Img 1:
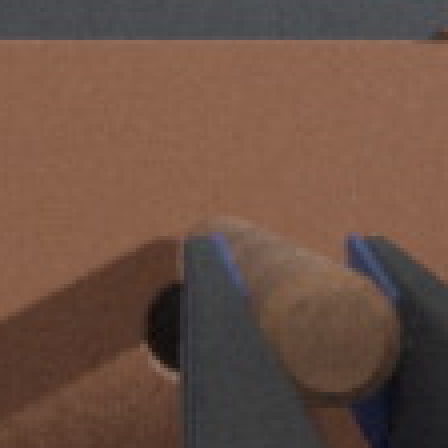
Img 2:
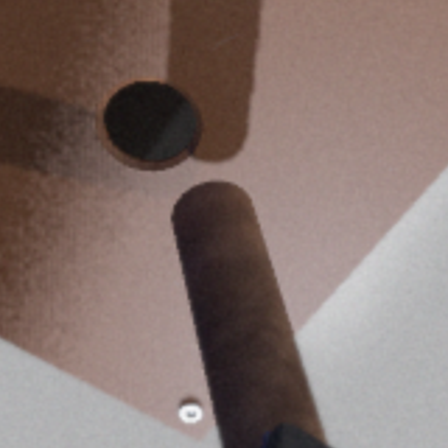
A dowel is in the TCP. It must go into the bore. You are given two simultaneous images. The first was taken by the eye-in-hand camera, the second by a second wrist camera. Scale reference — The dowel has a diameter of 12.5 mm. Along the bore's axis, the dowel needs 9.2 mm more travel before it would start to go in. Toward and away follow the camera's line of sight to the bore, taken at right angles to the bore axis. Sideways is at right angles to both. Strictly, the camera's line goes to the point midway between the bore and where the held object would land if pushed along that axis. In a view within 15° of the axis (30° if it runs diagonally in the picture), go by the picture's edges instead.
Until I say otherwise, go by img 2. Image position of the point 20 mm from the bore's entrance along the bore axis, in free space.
(138, 190)
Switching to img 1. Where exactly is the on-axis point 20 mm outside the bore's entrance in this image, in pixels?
(214, 379)
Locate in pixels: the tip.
(221, 260)
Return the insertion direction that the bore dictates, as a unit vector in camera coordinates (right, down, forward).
[0.01, -0.19, 0.98]
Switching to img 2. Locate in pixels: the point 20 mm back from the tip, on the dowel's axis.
(233, 291)
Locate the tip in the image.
(211, 208)
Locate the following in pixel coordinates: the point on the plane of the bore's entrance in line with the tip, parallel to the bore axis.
(213, 179)
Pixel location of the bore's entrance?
(149, 125)
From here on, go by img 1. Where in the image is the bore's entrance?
(194, 331)
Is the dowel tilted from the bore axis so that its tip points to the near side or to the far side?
Far side
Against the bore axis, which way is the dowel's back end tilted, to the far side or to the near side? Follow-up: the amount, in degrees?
Near side, 11°
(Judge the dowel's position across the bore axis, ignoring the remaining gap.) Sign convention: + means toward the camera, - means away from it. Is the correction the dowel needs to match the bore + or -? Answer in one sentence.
The correction is -.
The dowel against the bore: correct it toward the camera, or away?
away
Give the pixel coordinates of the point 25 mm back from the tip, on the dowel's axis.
(243, 276)
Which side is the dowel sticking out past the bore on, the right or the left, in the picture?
right
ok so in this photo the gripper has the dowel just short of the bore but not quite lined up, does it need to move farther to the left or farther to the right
farther to the left
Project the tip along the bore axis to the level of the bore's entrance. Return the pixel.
(212, 242)
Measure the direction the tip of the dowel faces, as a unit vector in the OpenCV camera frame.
[0.05, 0.01, 1.00]
